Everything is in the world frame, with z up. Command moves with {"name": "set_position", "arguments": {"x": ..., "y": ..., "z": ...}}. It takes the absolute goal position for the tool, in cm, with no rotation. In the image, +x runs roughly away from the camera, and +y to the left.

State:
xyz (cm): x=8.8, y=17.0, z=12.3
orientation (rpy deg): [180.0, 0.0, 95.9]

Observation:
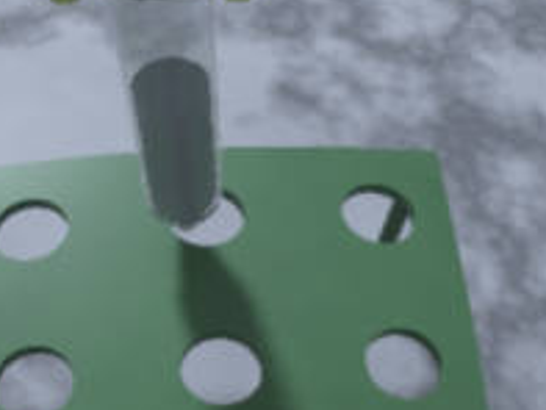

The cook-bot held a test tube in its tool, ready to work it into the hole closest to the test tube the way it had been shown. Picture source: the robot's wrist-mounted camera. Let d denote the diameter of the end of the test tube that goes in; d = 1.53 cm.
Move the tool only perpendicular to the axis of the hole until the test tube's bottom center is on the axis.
{"name": "set_position", "arguments": {"x": 9.2, "y": 16.6, "z": 12.3}}

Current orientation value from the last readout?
[180.0, 0.0, 95.9]
